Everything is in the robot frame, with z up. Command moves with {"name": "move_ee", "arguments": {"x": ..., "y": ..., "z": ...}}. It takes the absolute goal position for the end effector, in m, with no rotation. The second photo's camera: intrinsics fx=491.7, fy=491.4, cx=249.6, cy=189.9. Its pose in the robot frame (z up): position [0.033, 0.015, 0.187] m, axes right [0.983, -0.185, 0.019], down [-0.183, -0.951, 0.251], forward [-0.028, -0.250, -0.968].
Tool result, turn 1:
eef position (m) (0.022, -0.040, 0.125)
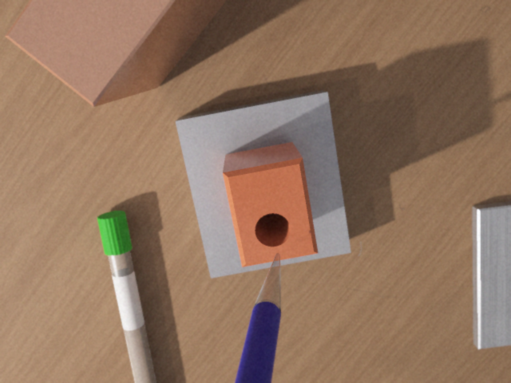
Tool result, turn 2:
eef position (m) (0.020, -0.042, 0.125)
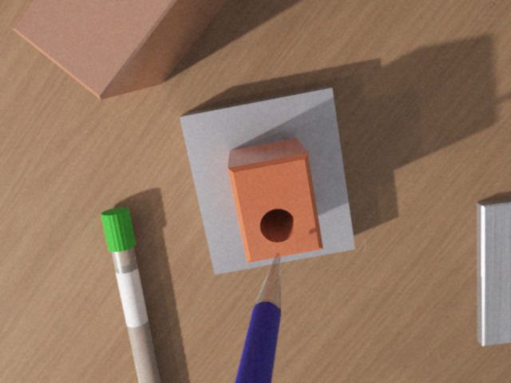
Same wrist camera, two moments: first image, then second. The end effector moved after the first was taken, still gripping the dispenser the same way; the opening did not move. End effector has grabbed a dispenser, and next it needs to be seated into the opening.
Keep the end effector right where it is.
{"name": "move_ee", "arguments": {"x": 0.020, "y": -0.042, "z": 0.125}}
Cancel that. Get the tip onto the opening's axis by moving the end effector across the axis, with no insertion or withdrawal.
{"name": "move_ee", "arguments": {"x": 0.022, "y": -0.035, "z": 0.125}}
